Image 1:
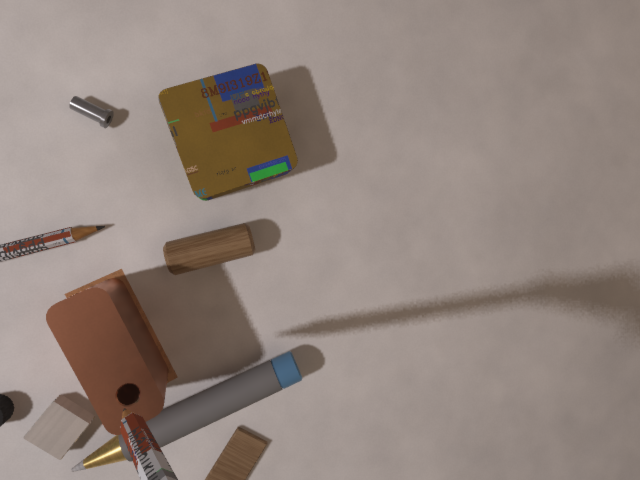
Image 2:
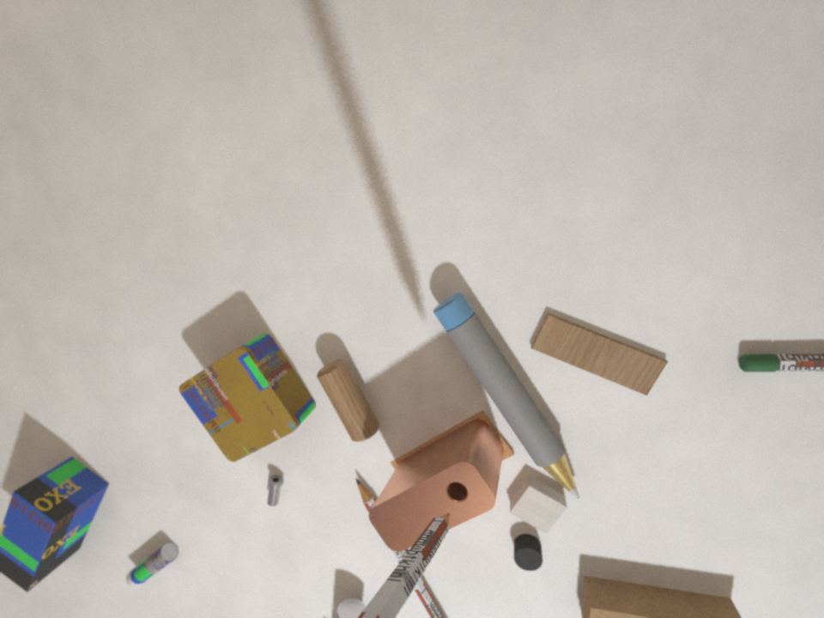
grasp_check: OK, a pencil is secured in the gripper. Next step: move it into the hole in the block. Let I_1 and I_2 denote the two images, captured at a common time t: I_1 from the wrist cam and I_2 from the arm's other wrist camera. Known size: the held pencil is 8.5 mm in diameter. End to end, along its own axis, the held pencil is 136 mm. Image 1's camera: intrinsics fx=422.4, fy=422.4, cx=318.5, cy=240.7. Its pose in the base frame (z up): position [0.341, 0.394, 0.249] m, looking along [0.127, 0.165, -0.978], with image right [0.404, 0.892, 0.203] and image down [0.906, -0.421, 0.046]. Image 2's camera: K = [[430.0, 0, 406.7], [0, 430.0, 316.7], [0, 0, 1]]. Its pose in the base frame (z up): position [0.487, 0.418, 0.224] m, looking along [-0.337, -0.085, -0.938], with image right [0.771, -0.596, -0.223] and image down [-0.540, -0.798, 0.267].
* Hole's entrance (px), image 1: (128, 394)
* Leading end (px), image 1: (124, 409)
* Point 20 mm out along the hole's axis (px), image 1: (121, 412)
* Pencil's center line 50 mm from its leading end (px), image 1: (151, 465)
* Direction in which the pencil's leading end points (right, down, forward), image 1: [-0.55, -0.01, 0.83]
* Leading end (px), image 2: (448, 514)
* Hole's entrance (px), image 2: (456, 492)
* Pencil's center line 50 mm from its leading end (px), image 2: (413, 565)
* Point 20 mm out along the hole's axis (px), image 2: (448, 518)
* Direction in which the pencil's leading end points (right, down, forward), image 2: [0.32, 0.10, 0.94]
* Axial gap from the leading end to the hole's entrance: 18 mm
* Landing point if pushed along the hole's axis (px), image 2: (456, 490)
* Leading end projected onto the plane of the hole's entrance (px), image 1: (130, 394)
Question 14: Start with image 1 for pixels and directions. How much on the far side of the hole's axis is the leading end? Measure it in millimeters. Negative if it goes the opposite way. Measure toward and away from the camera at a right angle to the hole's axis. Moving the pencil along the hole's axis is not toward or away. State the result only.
0
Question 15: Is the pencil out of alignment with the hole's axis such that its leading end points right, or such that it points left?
Left
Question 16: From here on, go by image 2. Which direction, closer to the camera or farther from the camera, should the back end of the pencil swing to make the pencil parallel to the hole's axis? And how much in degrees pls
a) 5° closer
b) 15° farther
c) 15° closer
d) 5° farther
b
